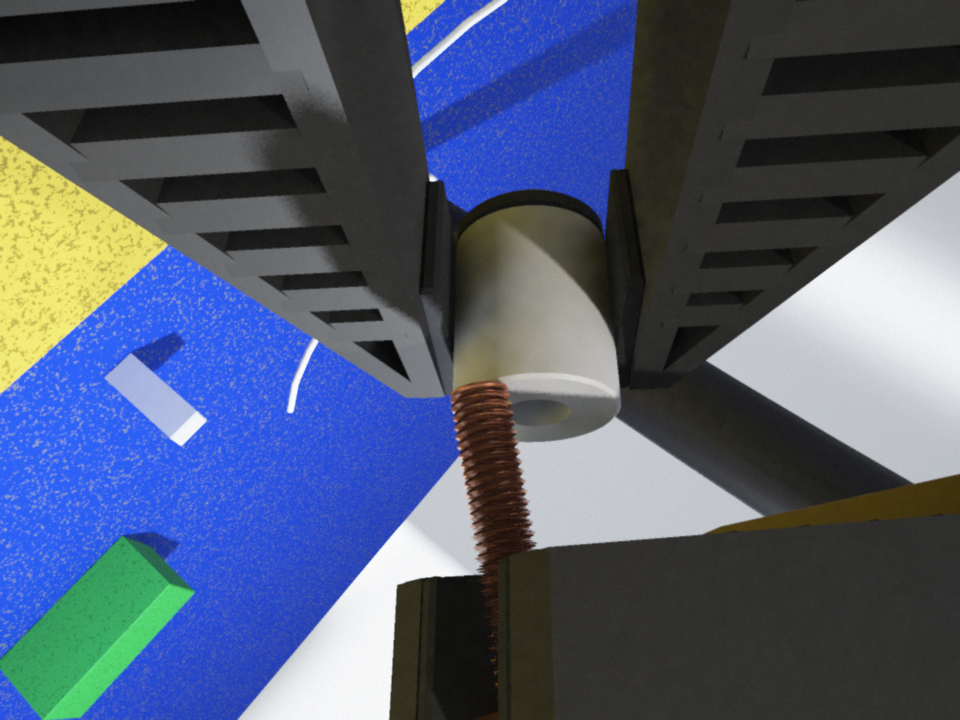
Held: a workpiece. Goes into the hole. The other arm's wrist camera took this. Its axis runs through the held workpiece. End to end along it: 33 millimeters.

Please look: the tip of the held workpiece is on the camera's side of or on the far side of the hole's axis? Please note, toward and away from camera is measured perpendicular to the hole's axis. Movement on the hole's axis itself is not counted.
camera's side
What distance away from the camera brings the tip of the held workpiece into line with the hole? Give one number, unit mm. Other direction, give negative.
7.6
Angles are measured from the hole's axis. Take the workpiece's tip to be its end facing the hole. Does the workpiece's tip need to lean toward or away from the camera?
It needs to lean away from the camera.
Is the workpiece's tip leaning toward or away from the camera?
It's leaning toward the camera.
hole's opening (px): [536, 413]
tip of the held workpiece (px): [478, 390]
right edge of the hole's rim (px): [570, 412]
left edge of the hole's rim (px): [502, 414]
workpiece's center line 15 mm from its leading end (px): [505, 544]
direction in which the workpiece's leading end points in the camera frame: [-0.16, -0.92, 0.35]
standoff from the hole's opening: 0.7 mm
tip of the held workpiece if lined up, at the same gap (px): [536, 419]
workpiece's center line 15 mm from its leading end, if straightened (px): [479, 543]
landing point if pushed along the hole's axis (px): [478, 384]
